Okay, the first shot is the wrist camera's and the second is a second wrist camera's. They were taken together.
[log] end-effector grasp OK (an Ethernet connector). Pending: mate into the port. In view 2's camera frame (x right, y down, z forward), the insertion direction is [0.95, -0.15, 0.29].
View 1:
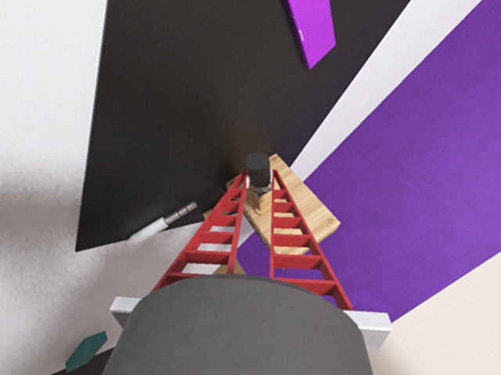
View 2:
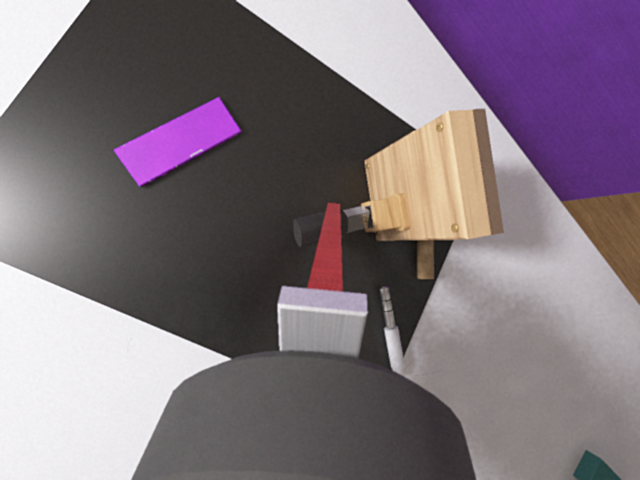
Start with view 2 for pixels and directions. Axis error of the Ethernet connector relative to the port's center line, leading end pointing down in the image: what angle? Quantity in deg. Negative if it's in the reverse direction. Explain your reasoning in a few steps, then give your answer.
Leading end at x=365, y=216
30 mm back along its center line: x=319, y=227
If it were straight, that would be at x=317, y=223
The difference has a component of 4.2 px down in the image
At about 1.78 px/mm, that's 4.2 / 1.78 = 2.4 mm
Its tail end leans asin(2.4 / 30) = 5° that way, so its leading end points up in the image
Answer: -5

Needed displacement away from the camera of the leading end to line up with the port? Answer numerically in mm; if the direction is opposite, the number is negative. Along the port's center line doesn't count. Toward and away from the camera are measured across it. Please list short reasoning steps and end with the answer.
View 2: leading end at x=365, y=216, port at x=369, y=216
View 1: leading end at x=261, y=188, port at x=262, y=190
Let g be the gap along the axis, d the offset away from view 2's camera, and s the offset downward in view 2
s ≈ -0.4 mm
In view 2 it looks 2.0 mm out along the axis: 0.9 g + 0.43 d = 2.0
In view 1 it looks -0.5 mm across the axis (right is positive): -0.52 d - 0.85 s = -0.5
Solving: g = 1.5 mm, d = 1.6 mm
Answer: -1.6

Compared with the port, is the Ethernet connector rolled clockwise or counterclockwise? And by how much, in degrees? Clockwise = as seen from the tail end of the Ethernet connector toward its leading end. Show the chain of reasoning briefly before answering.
Across its leading end, its midline runs from x=364, y=224 to x=366, y=208
Matched to the port, that would run from x=367, y=226 to x=363, y=207
So it's rolled about 37° clockwise
Answer: Clockwise, 37 degrees

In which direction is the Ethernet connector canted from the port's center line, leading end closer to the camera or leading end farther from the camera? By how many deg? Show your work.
Leading end at x=365, y=216
30 mm back along its center line: x=319, y=227
If it were straight, that would be at x=317, y=223
The difference has a component of 0.9 px closer to the camera
At about 0.5 px/mm, that's 0.9 / 0.5 = 1.8 mm
Its tail end leans asin(1.8 / 30) = 3° that way, so its leading end points farther from the camera
Answer: Farther, 3 degrees
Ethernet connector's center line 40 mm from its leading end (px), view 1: x=258, y=163
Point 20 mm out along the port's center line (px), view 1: x=261, y=177
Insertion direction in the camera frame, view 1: [0.06, 0.52, 0.85]
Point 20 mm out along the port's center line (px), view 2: x=337, y=221
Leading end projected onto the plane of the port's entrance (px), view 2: x=368, y=216
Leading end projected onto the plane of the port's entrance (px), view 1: x=261, y=189

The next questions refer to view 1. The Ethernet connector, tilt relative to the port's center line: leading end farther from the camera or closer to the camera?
Farther

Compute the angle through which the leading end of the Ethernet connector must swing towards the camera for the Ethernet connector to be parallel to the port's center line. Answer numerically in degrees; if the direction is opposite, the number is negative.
5
